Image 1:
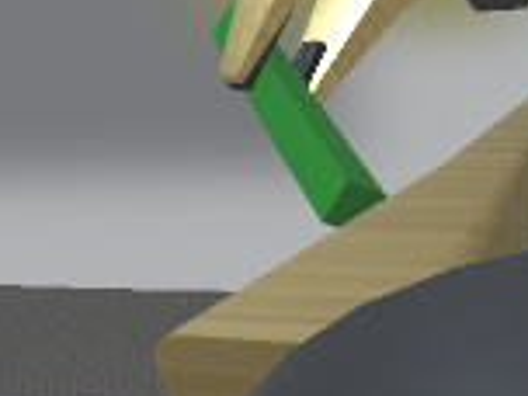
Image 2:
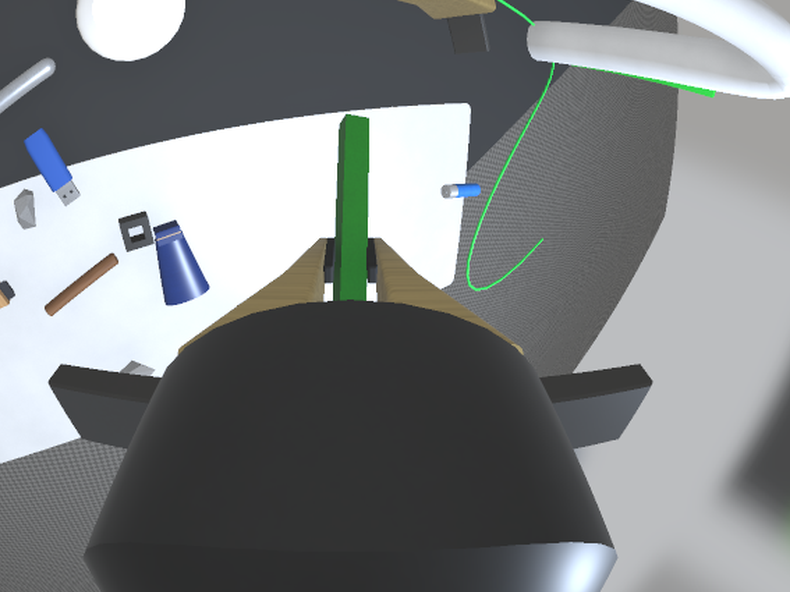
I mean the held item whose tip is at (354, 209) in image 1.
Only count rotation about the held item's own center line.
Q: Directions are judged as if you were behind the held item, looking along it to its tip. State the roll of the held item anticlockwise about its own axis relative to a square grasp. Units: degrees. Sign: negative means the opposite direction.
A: -18

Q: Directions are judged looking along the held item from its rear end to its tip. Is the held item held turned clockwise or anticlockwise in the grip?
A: clockwise

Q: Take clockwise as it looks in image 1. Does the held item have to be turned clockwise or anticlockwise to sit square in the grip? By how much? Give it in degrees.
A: 18 deg clockwise
